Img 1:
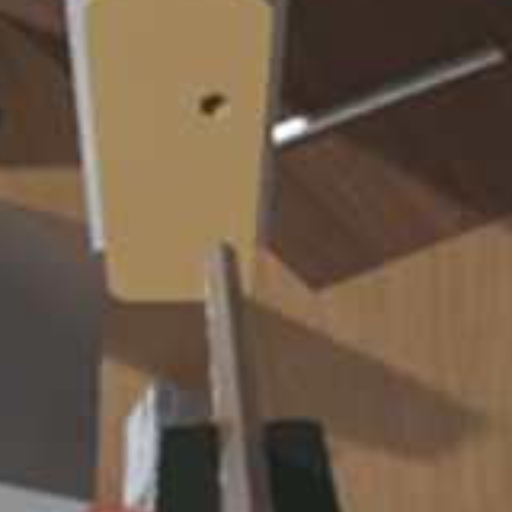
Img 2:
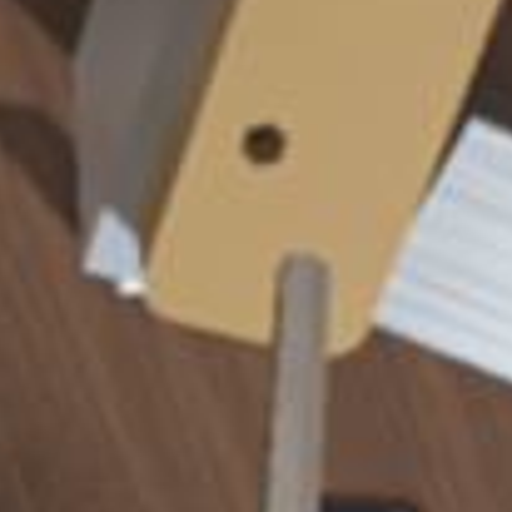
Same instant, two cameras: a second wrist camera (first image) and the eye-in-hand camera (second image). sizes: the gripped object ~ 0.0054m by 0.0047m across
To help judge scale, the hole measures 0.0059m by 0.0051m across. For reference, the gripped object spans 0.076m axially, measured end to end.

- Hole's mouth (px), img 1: (215, 105)
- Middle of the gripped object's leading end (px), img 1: (220, 256)
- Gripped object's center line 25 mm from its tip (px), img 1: (229, 338)
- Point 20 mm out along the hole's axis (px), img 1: (219, 197)
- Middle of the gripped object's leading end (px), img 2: (303, 265)
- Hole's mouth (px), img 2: (264, 144)
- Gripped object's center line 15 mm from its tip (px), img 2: (295, 394)
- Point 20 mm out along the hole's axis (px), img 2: (287, 217)
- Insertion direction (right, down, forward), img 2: [-0.03, -0.34, 0.94]
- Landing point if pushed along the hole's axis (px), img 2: (264, 145)
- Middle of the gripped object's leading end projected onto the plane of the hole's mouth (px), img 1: (214, 105)
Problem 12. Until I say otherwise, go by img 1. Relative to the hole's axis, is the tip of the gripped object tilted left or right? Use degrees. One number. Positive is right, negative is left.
-2
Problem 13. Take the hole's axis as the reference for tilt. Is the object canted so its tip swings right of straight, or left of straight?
Left
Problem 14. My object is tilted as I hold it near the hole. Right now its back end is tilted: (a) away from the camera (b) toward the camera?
b
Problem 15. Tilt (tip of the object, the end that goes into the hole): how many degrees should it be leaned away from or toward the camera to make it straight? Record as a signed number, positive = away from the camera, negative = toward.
-28°
